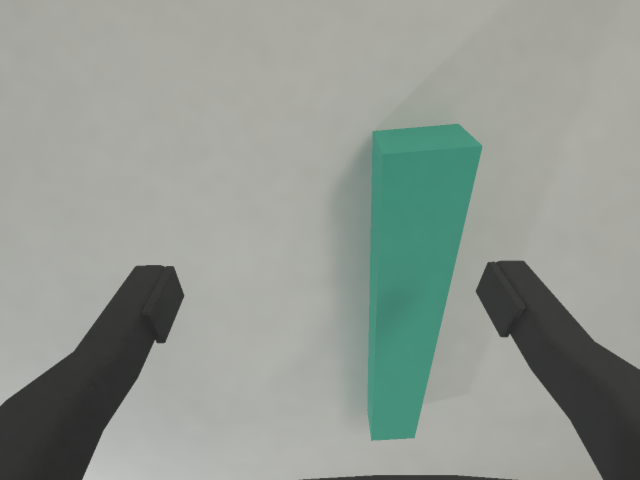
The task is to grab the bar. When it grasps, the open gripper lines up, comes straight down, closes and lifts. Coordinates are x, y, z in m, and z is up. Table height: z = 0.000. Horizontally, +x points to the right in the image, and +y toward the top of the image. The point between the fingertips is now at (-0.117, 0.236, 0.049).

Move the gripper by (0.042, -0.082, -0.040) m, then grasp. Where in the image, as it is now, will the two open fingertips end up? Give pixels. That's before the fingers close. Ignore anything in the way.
(316, 332) and (481, 329)

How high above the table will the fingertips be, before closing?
0.008 m

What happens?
It's held firmly, and lifts cleanly.
